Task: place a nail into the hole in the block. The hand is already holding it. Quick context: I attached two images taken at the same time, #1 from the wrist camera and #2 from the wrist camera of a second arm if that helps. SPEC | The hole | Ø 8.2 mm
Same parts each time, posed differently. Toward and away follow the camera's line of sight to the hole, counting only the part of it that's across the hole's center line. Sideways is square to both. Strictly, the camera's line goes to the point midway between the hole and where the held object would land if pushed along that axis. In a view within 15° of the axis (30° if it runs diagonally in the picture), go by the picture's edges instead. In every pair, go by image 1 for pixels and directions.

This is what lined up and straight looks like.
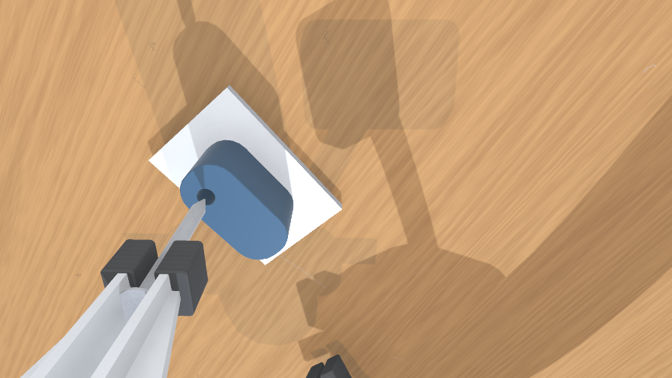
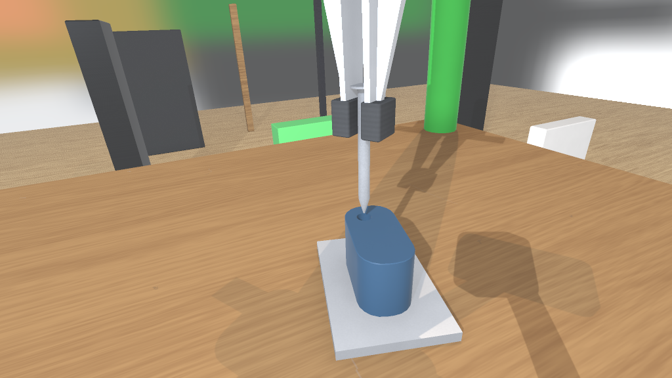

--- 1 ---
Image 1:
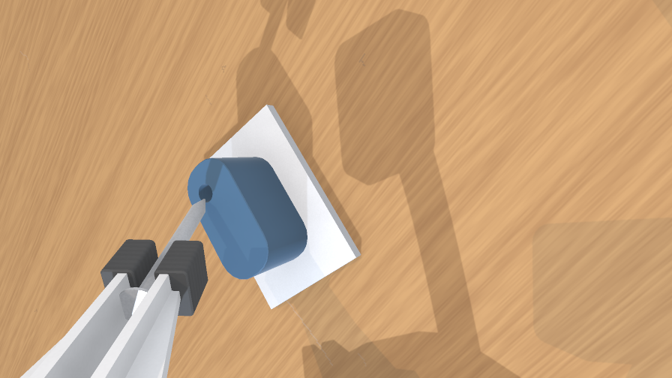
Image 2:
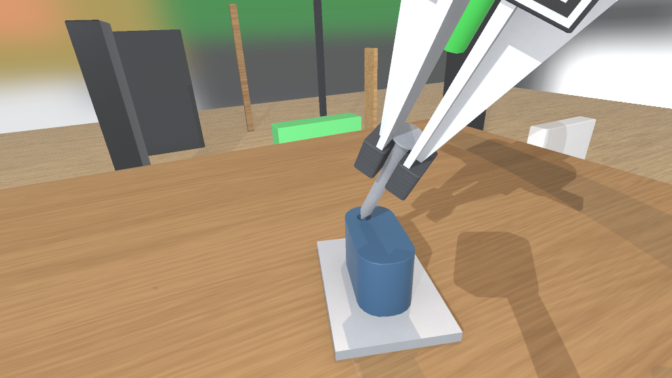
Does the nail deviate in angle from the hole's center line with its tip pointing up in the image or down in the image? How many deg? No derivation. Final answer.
25 degrees up
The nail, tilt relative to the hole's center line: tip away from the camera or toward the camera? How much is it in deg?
24 degrees away

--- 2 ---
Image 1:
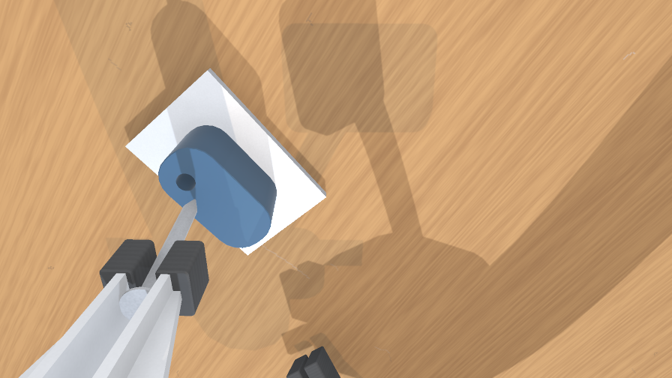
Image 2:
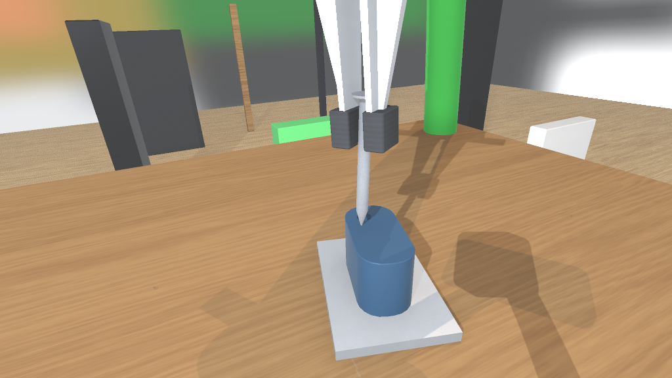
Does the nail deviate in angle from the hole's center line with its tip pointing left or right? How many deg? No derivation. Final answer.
2 degrees left
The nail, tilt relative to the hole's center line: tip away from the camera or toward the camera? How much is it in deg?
1 degree away

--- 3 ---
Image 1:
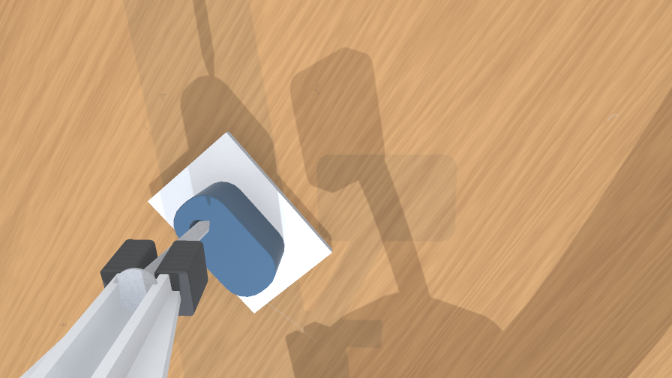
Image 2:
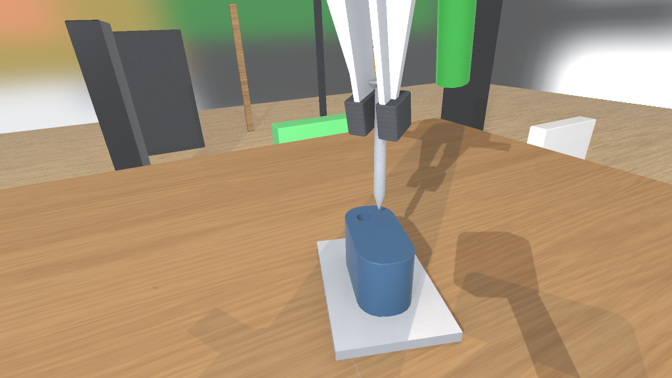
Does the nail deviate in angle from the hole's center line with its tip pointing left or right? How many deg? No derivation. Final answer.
0 degrees
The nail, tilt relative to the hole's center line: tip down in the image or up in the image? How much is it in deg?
0 degrees

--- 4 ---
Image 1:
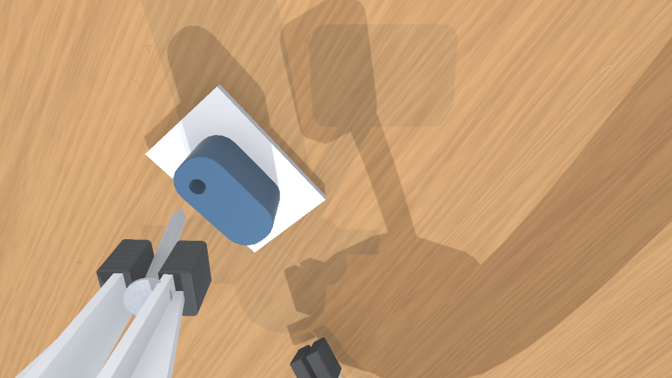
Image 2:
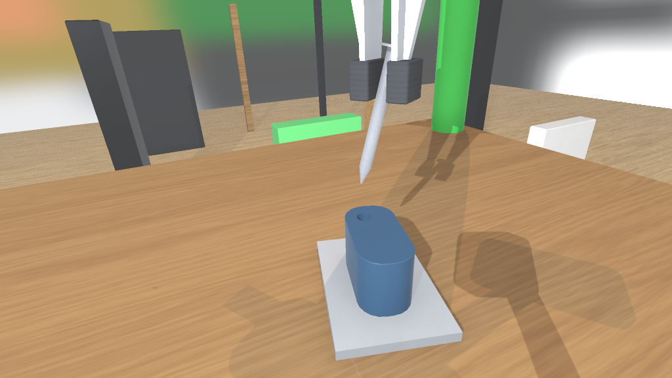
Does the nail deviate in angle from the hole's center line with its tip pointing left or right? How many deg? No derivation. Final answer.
5 degrees left
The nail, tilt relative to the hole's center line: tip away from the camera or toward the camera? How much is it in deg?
12 degrees away

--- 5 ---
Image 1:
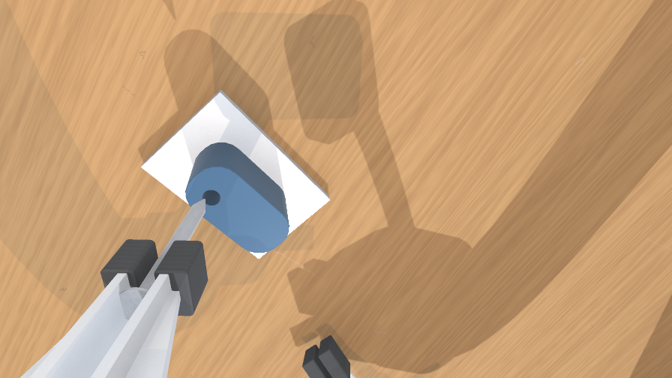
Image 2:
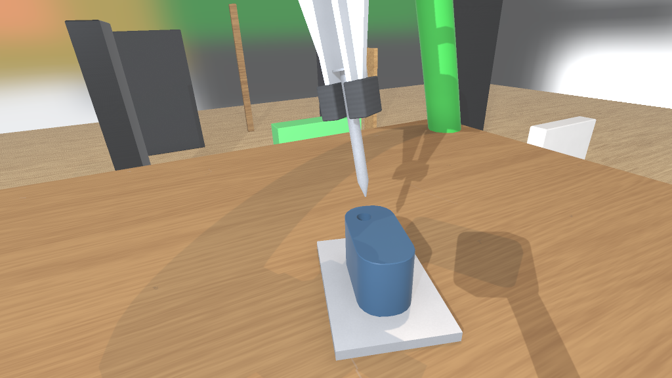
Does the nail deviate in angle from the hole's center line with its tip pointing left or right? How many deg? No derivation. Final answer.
10 degrees right
